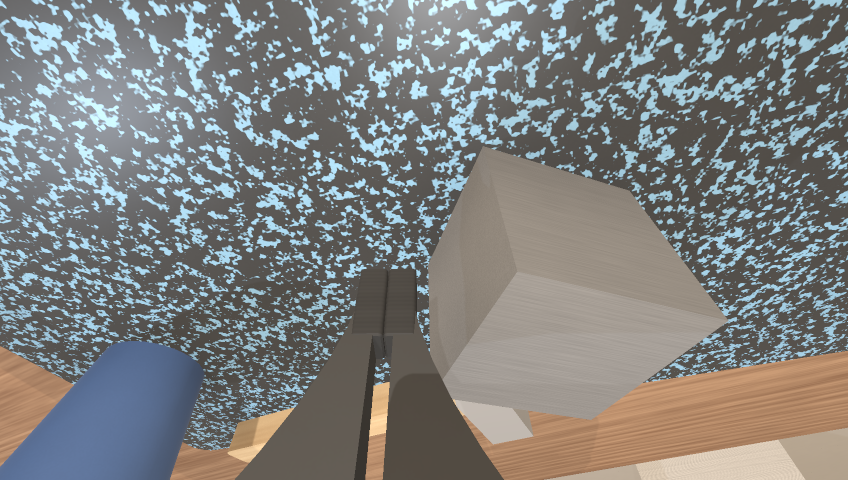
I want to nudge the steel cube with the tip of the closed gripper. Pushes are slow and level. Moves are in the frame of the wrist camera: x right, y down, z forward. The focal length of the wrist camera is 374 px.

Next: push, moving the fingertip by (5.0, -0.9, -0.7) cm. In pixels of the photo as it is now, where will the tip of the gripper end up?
(563, 251)

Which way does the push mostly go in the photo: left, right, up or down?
right

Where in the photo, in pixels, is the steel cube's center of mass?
(537, 285)

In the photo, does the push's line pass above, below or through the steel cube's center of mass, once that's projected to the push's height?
Above it

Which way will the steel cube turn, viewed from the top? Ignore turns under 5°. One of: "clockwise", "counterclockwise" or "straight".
clockwise
